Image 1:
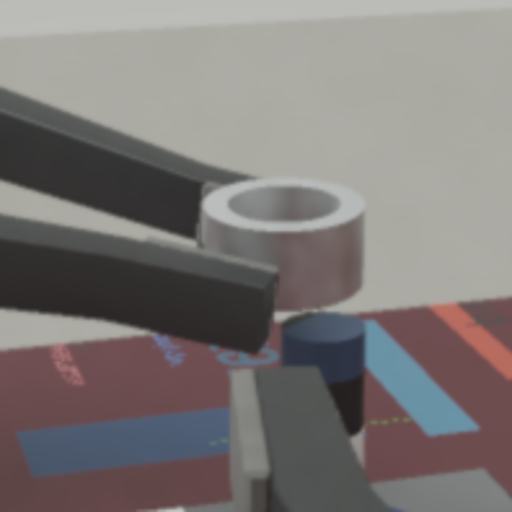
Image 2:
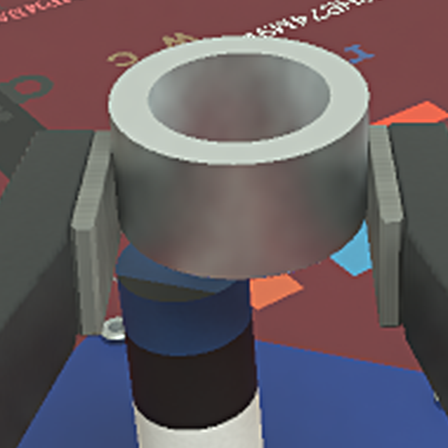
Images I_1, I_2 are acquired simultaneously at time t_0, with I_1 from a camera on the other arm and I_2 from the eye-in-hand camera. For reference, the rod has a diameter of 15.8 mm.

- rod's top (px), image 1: [323, 326]
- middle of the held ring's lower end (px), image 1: [284, 282]
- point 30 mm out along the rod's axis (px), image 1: [325, 166]
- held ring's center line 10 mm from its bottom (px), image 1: [284, 228]
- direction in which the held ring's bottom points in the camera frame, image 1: [0.01, 0.92, 0.39]
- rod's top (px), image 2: [182, 261]
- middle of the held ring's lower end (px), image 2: [243, 207]
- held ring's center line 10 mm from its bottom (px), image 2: [240, 131]
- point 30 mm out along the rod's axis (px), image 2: [158, 40]
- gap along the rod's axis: 10.7 mm
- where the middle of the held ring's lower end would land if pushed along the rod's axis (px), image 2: [249, 283]
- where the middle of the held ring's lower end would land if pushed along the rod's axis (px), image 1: [283, 338]
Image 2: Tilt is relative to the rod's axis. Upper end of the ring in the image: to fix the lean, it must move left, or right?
left
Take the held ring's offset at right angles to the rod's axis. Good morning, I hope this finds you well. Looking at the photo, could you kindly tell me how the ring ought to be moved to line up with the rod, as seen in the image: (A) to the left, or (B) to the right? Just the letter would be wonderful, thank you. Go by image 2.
A
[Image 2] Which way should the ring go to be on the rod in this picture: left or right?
left
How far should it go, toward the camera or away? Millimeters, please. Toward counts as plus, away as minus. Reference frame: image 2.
-5.7 mm
